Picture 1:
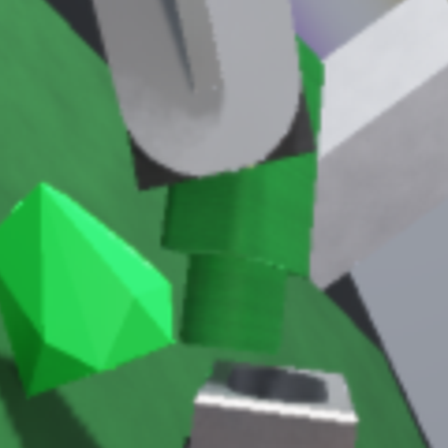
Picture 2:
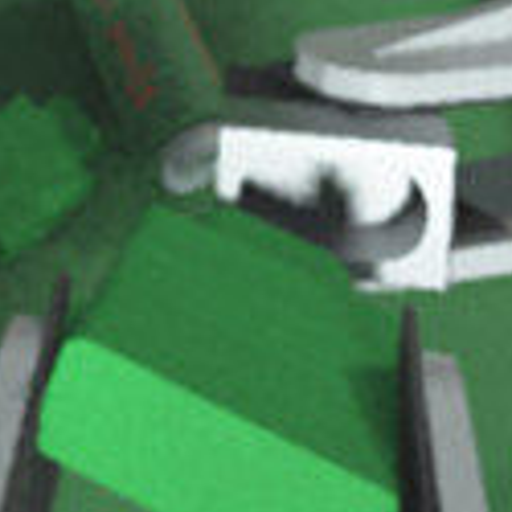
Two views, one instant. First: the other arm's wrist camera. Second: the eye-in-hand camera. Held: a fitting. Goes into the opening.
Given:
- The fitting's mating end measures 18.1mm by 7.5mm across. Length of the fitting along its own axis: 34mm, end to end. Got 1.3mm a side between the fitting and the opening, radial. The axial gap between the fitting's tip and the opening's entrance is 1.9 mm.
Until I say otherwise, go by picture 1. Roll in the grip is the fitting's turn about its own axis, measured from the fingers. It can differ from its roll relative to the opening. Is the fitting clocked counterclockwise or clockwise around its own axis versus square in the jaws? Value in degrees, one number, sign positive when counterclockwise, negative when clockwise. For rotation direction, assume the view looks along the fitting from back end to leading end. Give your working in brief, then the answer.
Across its leading end, its midline runs from (200, 346) to (262, 353)
Square in the fingers, that would run from (198, 345) to (264, 353)
So it's rolled about 16° clockwise
Answer: -16
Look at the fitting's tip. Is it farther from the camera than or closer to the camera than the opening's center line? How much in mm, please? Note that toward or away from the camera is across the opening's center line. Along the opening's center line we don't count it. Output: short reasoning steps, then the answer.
Picture 1: leading end at (231, 349), opening at (278, 384)
Picture 2: leading end at (269, 262), opening at (332, 208)
Let g be the gap along the axis, d the offset away from picture 1's camera, and s the offset to the right in picture 1
s ≈ -5.2 mm
In picture 1 it looks 2.7 mm out along the axis: 0.99 g + 0.14 d = 2.7
In picture 2 it looks -7.1 mm across the axis (right is positive): -0.99 d + 0.15 s = -7.1
Solving: g = 1.8 mm, d = 6.4 mm
Answer: farther, 6.4 mm
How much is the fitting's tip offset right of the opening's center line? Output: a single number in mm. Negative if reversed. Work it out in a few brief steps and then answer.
Leading end at (231, 349), opening at (278, 384)
Gap along the axis ≈ 1.9 mm
Pushed straight in, it lands at (229, 368)
Its miss has a component of 50.2 px left
Scale that way ≈ 9.65 px/mm
Offset = 50.2 / 9.65 = 5.2 mm
Answer: -5.2
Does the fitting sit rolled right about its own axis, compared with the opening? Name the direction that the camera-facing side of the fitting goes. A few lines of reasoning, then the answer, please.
Across its leading end, its midline runs from (200, 346) to (262, 353)
Matched to the opening, that would run from (198, 345) to (264, 353)
So it's rolled about 16° left
Answer: no
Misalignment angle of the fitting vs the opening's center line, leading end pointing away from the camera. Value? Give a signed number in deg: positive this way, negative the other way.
-7
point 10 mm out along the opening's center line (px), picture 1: (288, 278)
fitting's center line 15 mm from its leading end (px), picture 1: (246, 203)
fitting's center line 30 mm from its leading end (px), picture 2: (220, 437)
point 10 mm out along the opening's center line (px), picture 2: (336, 250)
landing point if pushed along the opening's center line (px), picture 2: (269, 254)
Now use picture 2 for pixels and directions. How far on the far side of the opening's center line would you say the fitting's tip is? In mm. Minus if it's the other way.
+4.6
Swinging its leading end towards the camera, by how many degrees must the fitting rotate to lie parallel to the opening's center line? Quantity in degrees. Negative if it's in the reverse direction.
0
